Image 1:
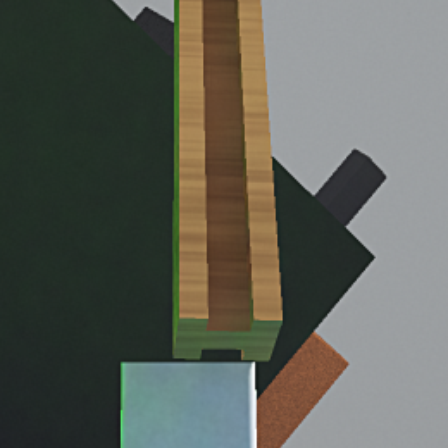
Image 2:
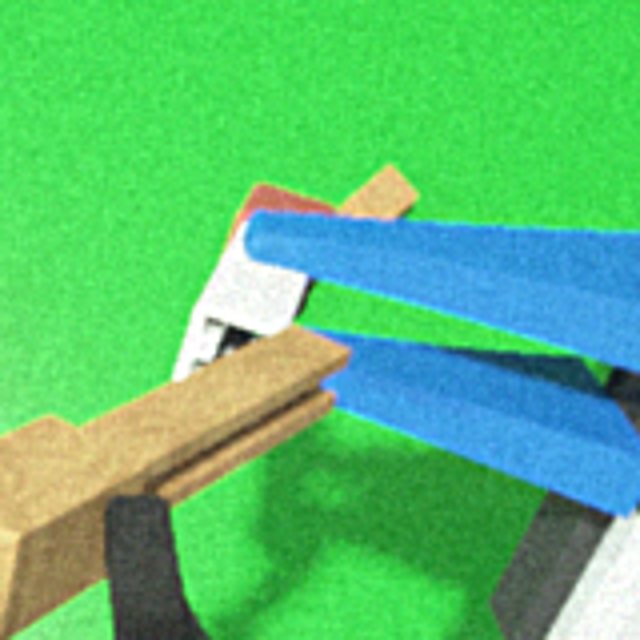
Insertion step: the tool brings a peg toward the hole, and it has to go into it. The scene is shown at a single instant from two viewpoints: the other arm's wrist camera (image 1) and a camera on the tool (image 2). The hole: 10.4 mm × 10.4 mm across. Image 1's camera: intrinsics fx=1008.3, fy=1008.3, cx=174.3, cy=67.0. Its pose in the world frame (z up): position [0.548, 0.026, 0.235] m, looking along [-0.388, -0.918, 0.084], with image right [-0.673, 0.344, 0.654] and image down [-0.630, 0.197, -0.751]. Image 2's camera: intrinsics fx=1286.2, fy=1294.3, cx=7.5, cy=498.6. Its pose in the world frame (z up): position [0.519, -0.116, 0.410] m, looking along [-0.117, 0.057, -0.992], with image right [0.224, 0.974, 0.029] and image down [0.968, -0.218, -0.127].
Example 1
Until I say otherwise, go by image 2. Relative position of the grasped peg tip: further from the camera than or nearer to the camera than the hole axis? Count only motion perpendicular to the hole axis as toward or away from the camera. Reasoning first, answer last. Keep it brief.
Image 2: tip at (312, 367), hole at (229, 357)
Image 1: tip at (225, 340), hole at (187, 363)
Let g be the gap along the axis, d the offset away from image 2's camera, and s the offset to the right in image 2
s ≈ 11.9 mm
In image 2 it looks -3.4 mm out along the axis: 0.42 g + 0.91 d - 0.07 s = -3.4
In image 1 it looks 2.2 mm out along the axis: 1.0 g + 0.01 s = 2.2
Solving: g = 2.1 mm, d = -3.8 mm
=> nearer
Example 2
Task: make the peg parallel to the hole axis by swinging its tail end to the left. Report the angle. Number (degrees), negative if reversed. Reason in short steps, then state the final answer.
Tip at (312, 367)
50 mm back along its center line: (118, 473)
If it were straight, that would be at (258, 540)
The difference has a component of 155.0 px to the left
At about 8.66 px/mm, that's 155.0 / 8.66 = 17.9 mm
Its tail end leans asin(17.9 / 50) = 21° that way, so its tip points to the right
=> -21
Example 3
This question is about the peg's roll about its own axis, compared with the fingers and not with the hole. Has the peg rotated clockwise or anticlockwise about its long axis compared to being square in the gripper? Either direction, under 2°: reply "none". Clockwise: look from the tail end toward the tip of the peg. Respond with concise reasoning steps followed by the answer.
Across its tip, its midline runs from (282, 354) to (342, 380)
Square in the fingers, that would run from (281, 360) to (343, 374)
So it's rolled about 12° clockwise
=> clockwise
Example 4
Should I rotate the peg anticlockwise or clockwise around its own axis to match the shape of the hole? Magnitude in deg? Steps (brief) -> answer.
Across its tip, its midline runs from (282, 354) to (342, 380)
Matched to the hole, that would run from (283, 352) to (341, 382)
So it's rolled about 3° anticlockwise
=> clockwise, 3°
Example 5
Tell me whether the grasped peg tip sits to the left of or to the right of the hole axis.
right
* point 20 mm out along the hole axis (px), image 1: (186, 182)
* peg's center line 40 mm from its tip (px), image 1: (216, 30)
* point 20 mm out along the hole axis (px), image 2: (203, 413)
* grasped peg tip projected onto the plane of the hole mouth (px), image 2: (313, 361)
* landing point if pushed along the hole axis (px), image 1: (226, 361)
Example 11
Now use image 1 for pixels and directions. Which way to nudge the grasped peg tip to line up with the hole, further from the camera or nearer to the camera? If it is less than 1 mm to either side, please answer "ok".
further
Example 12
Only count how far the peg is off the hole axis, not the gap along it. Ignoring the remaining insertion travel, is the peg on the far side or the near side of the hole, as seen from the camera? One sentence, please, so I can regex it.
It is on the near side.
